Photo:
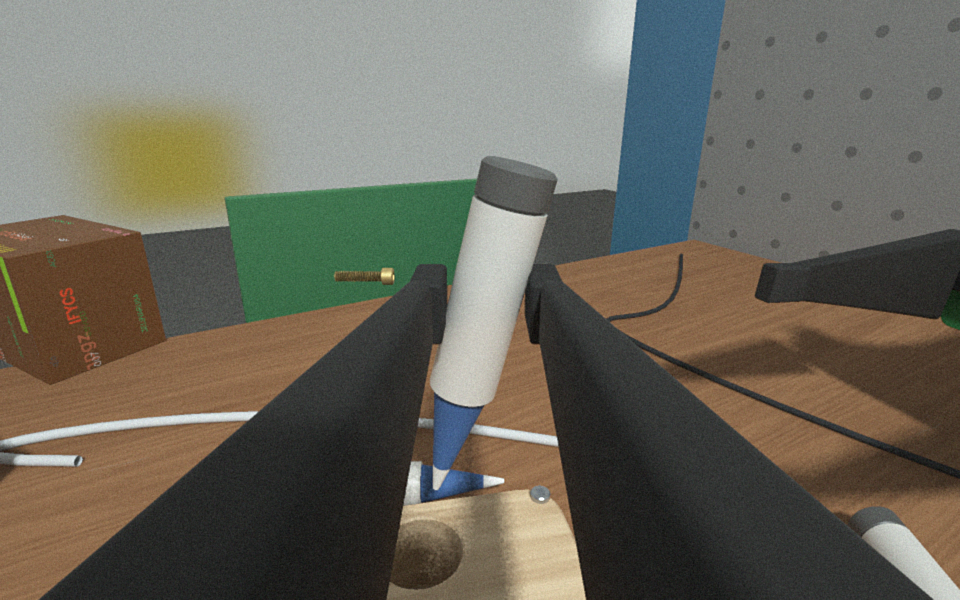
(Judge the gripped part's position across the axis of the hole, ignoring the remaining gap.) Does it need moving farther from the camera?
No.

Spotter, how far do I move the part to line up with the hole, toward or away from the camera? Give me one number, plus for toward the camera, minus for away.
+4.2 mm

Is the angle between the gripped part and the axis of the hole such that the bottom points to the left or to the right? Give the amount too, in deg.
13° left

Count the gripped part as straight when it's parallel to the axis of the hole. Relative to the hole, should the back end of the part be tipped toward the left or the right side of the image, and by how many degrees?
Toward the left side, 13 degrees
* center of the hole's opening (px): [420, 550]
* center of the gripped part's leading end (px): [435, 487]
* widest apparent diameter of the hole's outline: 86 px
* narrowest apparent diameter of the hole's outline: 69 px
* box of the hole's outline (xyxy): [378, 517, 462, 587]
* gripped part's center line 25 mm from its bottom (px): [454, 416]
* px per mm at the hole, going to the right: 3.5
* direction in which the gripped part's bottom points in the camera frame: [-0.24, 0.91, 0.35]
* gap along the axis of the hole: 18.7 mm
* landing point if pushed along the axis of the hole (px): [437, 537]
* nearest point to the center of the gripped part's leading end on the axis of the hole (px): [418, 499]
